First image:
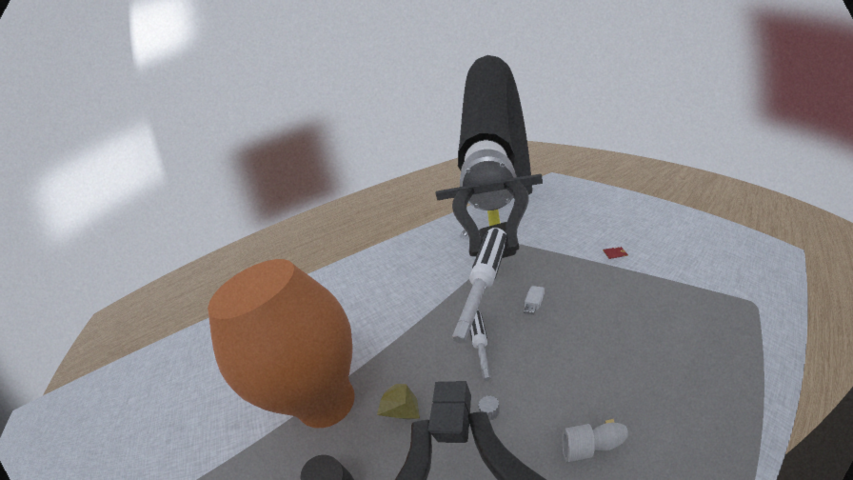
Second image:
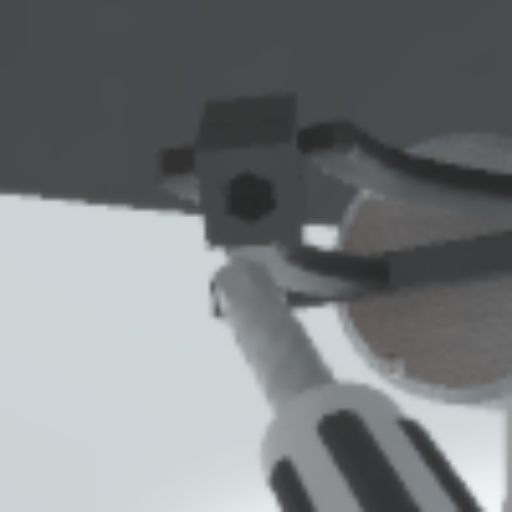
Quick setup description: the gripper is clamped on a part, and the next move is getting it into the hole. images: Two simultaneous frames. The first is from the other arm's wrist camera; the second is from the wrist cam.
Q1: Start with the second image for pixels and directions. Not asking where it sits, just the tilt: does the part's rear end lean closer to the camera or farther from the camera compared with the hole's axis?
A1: Closer
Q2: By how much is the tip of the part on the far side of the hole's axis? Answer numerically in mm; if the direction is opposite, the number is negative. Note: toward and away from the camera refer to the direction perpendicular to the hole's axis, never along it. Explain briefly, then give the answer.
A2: The second image: tip at [240, 281], hole at [249, 197]
The first image: tip at [458, 339], hole at [453, 388]
Let g be the gap along the axis, d the offset away from the second image's camera, and s the offset to the right in the second image
s ≈ 0.1 mm
In the second image it looks 10.4 mm out along the axis: 0.36 g + 0.93 d = 10.4
In the first image it looks 25.0 mm out along the axis: 0.89 g + 0.4 d + 0.21 s = 25.0
Solving: g = 27.9 mm, d = 0.4 mm
So: 0.4
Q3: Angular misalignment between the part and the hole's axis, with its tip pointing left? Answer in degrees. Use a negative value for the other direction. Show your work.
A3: Tip at [240, 281]
50 mm back along its center line: [351, 475]
If it were straight, that would be at [214, 496]
The difference has a component of 133.2 px right
At about 10.96 px/mm, that's 133.2 / 10.96 = 12.2 mm
Its rear end leans asin(12.2 / 50) = 14° that way, so its tip points left
So: 14
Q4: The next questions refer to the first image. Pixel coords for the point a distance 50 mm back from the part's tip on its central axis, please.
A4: [483, 274]
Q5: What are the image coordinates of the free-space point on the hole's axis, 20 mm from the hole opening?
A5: [457, 353]
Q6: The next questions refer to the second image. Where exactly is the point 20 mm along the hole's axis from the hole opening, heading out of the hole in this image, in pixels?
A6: [242, 254]
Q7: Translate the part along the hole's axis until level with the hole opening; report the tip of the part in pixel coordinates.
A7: [250, 198]
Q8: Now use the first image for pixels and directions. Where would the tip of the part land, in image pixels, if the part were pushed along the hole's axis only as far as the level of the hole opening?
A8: [453, 388]
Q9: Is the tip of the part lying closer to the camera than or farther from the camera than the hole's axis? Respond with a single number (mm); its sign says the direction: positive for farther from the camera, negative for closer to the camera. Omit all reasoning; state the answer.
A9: -0.2
